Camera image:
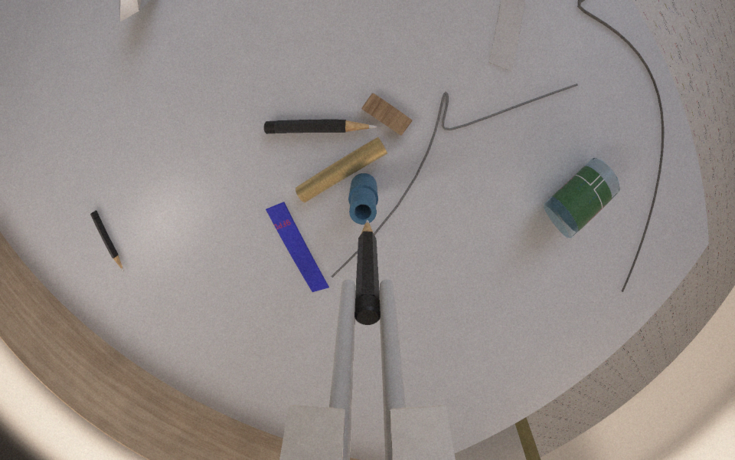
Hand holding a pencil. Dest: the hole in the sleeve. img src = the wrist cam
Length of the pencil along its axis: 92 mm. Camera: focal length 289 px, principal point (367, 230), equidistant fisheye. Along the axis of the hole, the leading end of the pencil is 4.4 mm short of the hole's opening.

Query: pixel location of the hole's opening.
(362, 212)
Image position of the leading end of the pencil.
(367, 220)
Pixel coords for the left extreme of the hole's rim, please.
(354, 212)
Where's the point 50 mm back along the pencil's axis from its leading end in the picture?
(367, 261)
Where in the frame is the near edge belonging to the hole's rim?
(363, 204)
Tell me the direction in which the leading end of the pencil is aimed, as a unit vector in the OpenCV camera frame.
[0.00, -0.46, 0.89]
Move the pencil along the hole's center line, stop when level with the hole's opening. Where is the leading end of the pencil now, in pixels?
(367, 217)
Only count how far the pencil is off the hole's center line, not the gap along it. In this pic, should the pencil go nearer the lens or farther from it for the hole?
Nearer
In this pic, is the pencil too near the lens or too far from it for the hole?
Too far
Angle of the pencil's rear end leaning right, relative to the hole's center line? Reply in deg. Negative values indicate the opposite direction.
0
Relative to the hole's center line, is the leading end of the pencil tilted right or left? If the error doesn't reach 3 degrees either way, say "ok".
ok
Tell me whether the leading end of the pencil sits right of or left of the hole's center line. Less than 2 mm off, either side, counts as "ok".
right
